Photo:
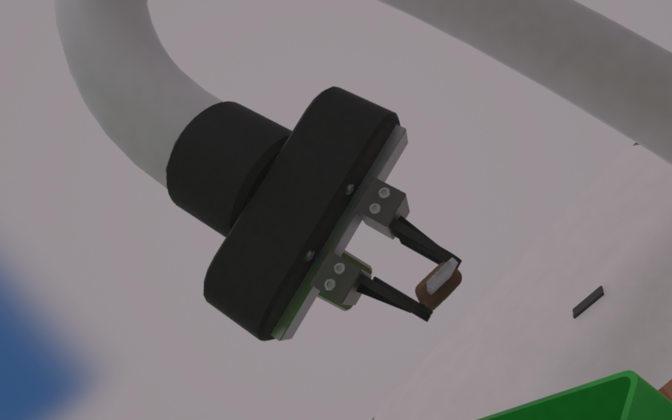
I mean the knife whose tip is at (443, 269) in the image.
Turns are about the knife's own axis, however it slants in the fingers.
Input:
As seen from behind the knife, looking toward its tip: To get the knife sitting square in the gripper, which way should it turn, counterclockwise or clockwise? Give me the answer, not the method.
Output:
clockwise

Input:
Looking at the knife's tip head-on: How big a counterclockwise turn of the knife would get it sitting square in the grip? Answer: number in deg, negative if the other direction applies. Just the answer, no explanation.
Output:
+16

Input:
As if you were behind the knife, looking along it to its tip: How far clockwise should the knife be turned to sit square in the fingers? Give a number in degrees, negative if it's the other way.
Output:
+16

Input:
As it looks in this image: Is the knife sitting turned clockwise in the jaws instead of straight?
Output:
yes
